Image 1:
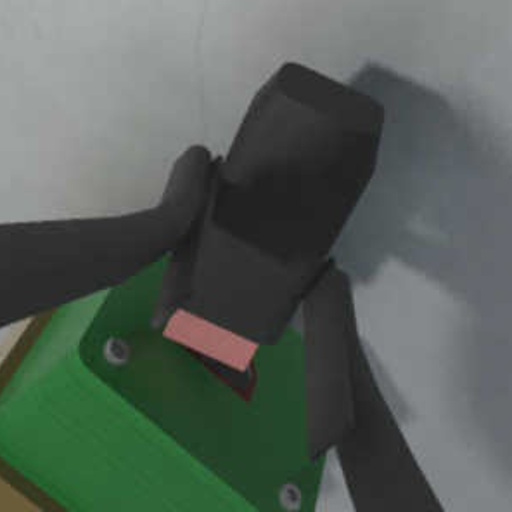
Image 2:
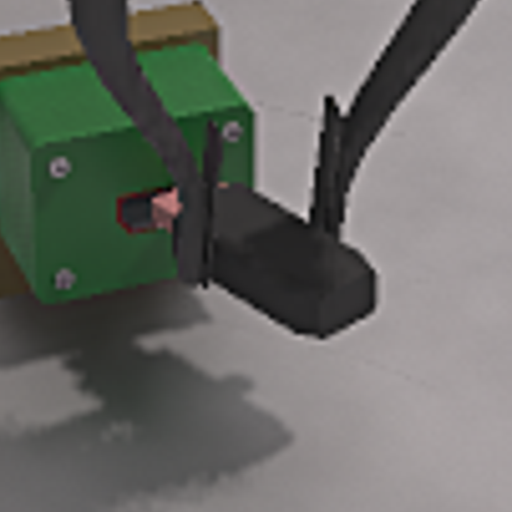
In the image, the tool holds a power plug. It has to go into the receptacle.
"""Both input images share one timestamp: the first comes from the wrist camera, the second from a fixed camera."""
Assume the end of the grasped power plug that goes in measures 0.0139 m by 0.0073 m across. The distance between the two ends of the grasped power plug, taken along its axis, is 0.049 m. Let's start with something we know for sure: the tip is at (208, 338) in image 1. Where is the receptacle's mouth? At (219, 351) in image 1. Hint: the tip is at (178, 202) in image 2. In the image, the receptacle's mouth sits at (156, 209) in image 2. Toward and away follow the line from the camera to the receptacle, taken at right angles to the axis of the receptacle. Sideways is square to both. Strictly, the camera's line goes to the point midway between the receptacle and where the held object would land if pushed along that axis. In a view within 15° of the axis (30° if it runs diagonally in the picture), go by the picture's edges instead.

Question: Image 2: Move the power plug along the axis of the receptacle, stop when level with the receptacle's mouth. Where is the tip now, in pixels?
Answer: (174, 196)

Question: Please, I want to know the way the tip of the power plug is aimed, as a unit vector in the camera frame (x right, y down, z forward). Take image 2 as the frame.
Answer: [-0.72, -0.38, 0.59]

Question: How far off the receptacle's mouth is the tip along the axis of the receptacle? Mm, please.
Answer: 2.5 mm

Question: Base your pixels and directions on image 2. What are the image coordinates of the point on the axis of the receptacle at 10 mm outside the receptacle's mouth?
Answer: (173, 234)

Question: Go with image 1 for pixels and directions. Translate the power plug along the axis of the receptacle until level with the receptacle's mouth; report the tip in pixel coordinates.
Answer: (199, 345)

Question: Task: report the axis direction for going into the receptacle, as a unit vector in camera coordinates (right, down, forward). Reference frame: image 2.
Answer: [-0.43, -0.47, 0.77]

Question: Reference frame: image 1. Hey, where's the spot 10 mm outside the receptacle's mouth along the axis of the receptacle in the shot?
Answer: (259, 322)

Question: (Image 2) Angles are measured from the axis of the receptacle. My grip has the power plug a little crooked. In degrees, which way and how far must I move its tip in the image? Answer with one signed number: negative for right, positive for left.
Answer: -18°

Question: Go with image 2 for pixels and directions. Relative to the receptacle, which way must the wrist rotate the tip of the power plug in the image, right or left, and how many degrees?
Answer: Right, 18 degrees

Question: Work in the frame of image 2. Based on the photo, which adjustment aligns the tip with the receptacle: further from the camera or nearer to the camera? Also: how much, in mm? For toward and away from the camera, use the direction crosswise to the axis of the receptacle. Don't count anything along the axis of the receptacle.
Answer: 0.1 mm further

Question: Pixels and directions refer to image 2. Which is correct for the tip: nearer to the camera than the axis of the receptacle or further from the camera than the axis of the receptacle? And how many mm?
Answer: 0.1 mm nearer

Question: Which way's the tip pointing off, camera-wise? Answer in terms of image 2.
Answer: Toward the camera.

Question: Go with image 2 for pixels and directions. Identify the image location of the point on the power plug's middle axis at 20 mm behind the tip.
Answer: (245, 243)

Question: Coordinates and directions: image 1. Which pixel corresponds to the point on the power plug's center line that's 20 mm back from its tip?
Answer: (253, 249)

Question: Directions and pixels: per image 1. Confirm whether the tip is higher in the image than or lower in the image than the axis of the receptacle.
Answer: Higher
